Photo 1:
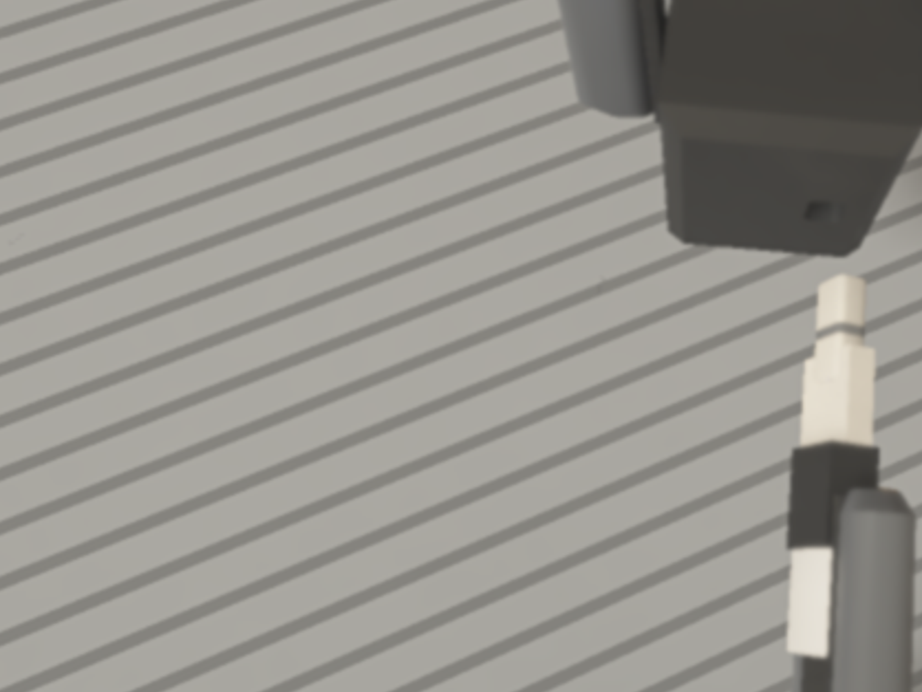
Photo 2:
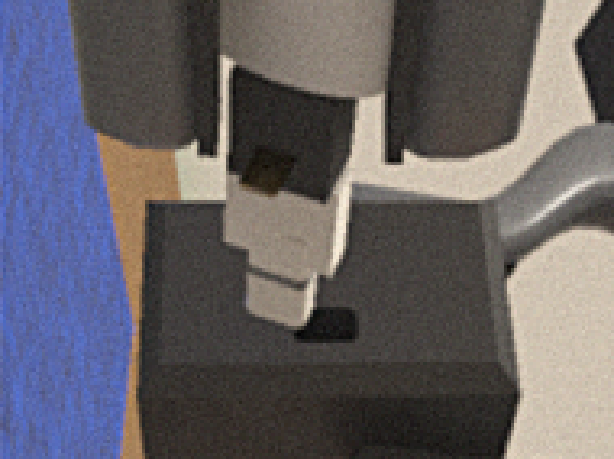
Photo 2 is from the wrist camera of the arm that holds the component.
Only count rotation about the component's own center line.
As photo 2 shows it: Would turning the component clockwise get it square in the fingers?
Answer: no
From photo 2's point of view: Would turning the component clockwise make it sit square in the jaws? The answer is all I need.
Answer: no
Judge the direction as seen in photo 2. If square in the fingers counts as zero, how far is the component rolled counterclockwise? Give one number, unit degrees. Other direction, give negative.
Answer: -20
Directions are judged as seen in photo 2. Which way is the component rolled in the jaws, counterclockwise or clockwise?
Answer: clockwise
